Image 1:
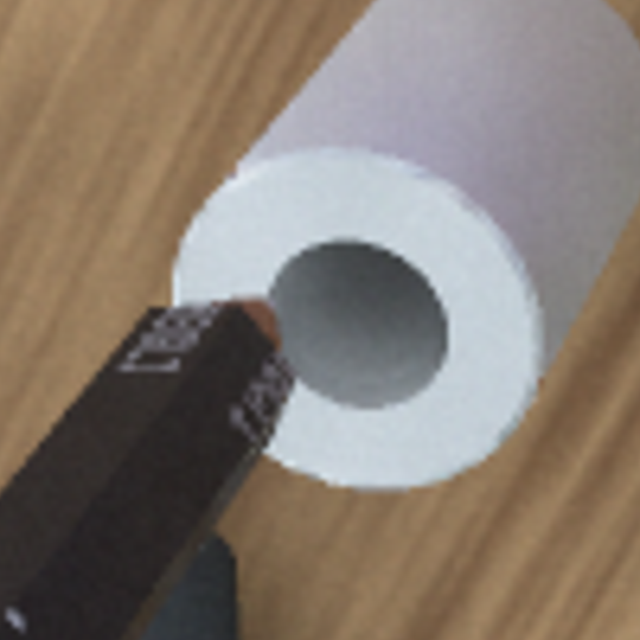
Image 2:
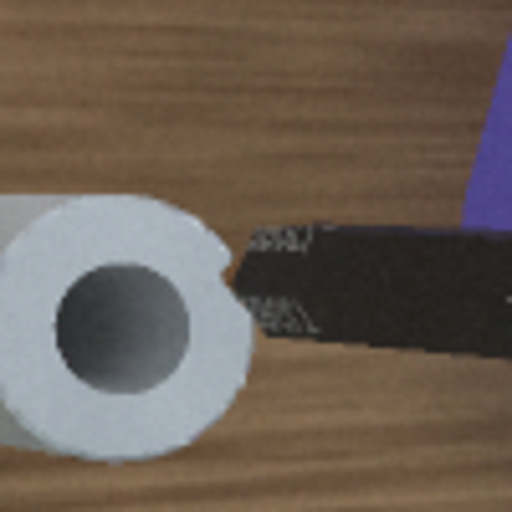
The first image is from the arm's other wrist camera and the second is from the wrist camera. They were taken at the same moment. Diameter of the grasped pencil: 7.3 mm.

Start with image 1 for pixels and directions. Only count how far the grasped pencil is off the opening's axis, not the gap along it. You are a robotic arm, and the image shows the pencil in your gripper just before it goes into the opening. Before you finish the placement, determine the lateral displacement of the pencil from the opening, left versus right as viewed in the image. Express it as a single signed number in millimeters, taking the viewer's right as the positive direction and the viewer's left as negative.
-1.2 mm
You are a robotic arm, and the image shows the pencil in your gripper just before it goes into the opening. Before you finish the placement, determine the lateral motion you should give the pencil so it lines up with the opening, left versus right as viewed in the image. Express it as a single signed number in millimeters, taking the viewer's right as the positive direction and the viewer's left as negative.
+1.2 mm
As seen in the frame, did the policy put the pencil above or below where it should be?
Above
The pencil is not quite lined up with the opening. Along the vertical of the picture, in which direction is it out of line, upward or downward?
Upward
